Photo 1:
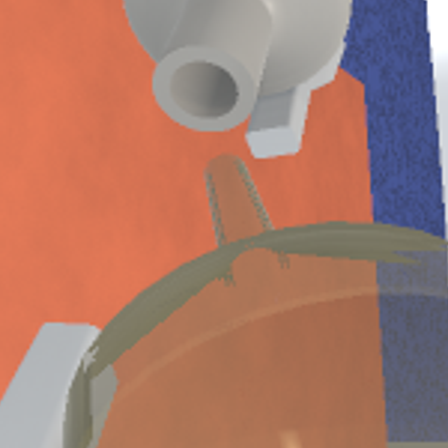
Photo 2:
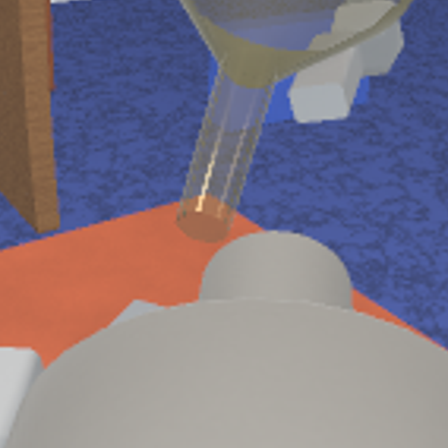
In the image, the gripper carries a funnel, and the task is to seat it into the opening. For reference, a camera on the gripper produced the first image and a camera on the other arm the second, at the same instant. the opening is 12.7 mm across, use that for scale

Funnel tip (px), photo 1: (225, 173)
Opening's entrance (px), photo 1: (203, 90)
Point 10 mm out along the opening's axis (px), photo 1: (191, 125)
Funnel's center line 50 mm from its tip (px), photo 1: (285, 358)
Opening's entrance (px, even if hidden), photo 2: (276, 292)
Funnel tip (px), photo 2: (202, 227)
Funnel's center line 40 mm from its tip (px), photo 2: (260, 31)
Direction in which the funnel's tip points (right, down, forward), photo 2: [-0.16, 0.81, -0.56]
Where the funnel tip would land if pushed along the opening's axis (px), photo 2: (192, 276)
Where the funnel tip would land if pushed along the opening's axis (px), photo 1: (235, 133)
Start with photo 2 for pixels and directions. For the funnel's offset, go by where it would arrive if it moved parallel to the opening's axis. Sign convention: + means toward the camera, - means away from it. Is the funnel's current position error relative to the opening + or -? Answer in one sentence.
The error is +.
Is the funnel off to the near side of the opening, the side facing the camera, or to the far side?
near
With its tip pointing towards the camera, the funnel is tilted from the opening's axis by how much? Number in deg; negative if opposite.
-23
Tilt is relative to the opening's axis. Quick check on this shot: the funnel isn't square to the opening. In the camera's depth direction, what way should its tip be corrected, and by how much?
Toward the camera, 23°
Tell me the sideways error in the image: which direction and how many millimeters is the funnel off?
Left, 10.9 mm
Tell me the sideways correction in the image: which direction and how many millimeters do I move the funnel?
Right, 10.9 mm
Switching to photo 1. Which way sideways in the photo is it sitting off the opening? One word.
right
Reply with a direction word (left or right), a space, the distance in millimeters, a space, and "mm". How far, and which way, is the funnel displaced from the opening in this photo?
right 7.9 mm
